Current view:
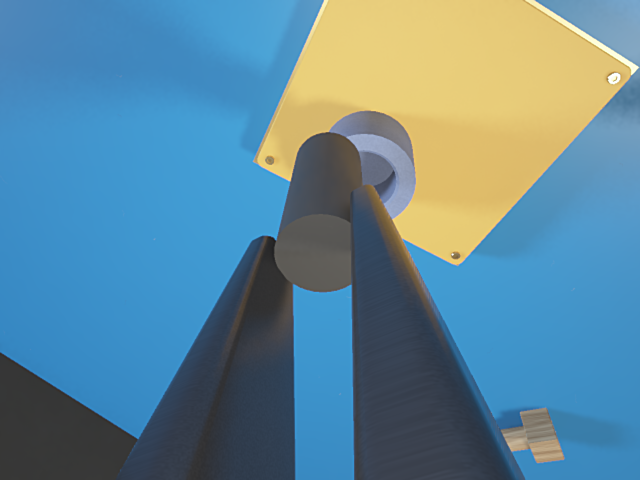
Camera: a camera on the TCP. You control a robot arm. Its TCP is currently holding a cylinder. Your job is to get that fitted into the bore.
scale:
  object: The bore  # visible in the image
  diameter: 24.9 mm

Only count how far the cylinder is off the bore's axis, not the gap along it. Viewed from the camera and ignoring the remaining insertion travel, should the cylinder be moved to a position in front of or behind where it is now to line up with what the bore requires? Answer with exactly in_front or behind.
behind
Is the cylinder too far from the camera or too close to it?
Too close to the camera, by 11 mm.
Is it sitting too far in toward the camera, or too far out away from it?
Too far in toward the camera
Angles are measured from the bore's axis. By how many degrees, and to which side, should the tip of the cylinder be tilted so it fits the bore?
5° to the right
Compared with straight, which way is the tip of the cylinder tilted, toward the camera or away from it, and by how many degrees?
Away from the camera, 2°
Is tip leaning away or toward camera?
away
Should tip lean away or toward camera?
toward
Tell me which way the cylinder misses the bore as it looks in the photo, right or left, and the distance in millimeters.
Left, 14 millimeters
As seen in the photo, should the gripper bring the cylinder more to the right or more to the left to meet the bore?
It should bring it more to the right.
